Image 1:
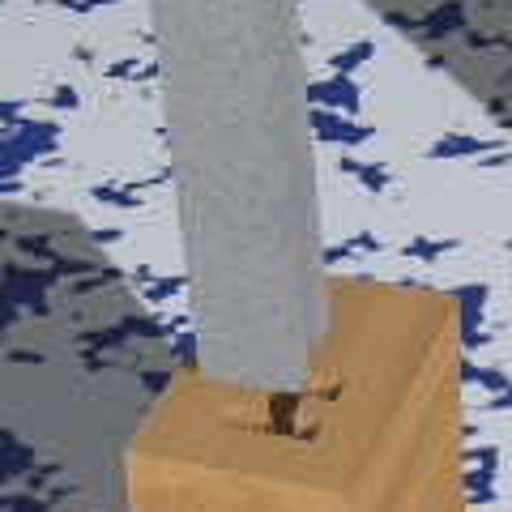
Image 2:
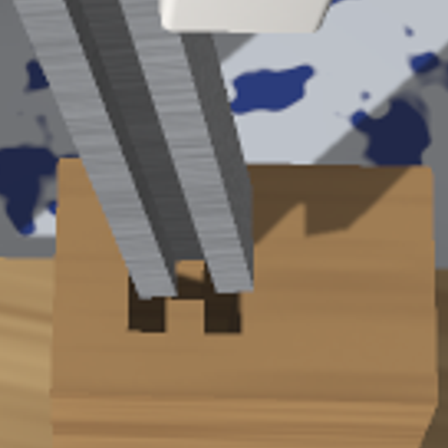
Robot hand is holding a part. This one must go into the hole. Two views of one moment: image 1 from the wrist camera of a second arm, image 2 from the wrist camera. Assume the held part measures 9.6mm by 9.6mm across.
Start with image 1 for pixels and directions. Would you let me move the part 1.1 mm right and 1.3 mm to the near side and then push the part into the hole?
No. Tilt the part's tail end 2° right and 9° to the far side, pivoting on its leading end. Then make that move, and guide it straight in.

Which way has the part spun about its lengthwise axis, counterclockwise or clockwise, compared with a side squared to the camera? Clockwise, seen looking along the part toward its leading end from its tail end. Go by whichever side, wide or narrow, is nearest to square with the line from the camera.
clockwise
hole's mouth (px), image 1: (280, 401)
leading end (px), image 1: (266, 354)
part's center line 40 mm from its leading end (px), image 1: (226, 22)
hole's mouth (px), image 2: (185, 279)
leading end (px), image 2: (196, 243)
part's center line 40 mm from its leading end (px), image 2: (126, 35)
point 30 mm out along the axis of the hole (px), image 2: (200, 131)
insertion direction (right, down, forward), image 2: [0.02, 0.35, 0.94]
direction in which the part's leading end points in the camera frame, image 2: [0.18, 0.32, 0.93]
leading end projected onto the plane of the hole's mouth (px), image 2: (194, 264)
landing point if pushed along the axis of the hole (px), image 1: (268, 394)

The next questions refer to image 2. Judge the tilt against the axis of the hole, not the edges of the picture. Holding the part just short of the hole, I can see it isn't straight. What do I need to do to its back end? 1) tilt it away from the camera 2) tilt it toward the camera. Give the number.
1

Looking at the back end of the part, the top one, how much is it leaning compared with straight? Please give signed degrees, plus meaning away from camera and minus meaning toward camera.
-2°
